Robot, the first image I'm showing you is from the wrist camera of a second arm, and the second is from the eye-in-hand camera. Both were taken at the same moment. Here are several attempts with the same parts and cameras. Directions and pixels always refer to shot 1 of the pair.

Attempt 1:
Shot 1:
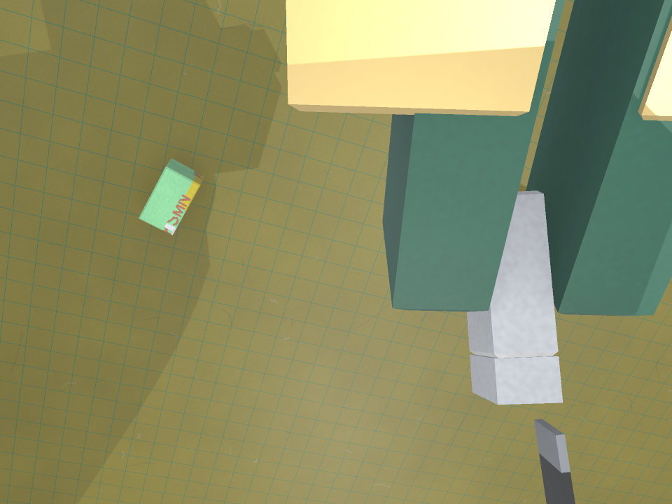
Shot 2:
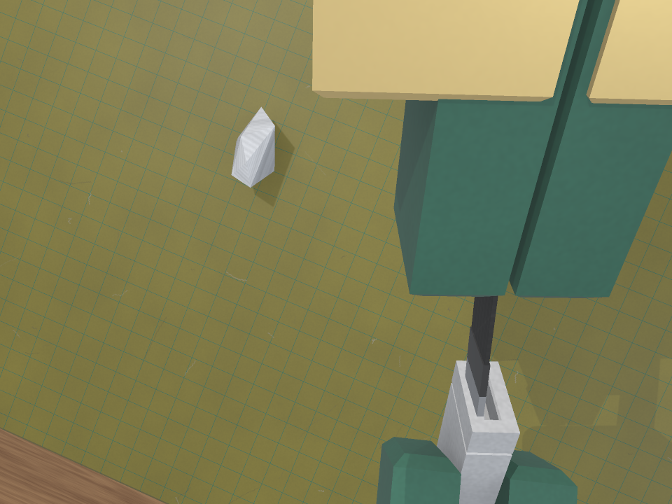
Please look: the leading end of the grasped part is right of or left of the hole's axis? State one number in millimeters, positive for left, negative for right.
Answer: -3.7

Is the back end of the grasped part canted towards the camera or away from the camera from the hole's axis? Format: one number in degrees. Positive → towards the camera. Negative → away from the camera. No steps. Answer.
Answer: -5

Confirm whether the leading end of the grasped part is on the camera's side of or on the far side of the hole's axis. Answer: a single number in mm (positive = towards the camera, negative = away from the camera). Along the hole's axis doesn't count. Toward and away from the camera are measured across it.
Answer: 1.9
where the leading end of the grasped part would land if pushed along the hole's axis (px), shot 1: (545, 398)

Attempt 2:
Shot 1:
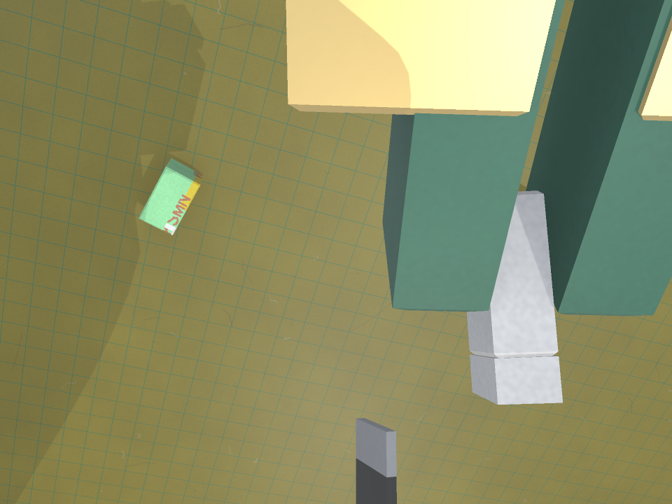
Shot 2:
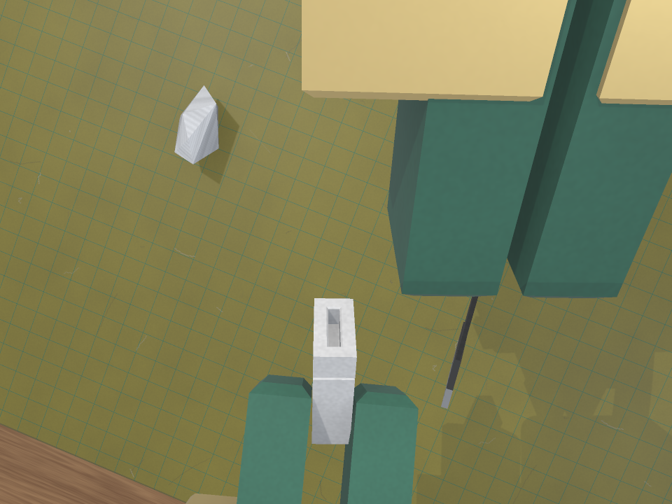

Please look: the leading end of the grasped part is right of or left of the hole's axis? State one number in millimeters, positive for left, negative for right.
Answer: 15.0

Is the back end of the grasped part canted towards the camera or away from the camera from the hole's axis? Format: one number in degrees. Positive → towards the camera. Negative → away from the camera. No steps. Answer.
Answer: -1

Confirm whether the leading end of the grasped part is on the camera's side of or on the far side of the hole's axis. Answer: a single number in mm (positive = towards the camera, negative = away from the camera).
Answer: 16.2
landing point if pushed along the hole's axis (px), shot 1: (374, 416)

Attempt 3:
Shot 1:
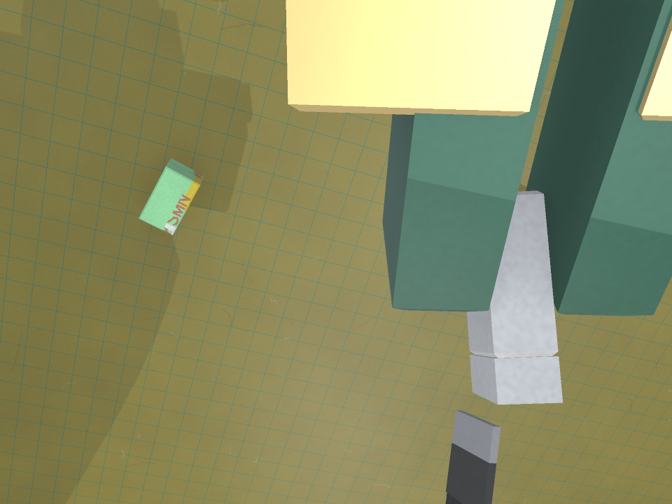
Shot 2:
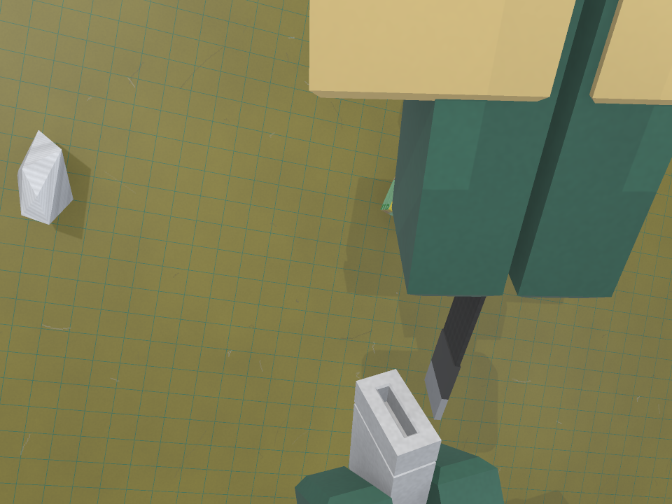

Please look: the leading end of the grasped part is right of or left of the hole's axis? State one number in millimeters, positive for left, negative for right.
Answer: 4.3

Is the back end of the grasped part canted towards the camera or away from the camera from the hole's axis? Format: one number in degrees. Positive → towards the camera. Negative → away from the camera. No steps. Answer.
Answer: -1

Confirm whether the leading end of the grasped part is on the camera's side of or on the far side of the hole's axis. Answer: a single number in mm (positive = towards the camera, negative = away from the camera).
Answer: 2.7
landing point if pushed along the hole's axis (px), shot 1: (475, 399)
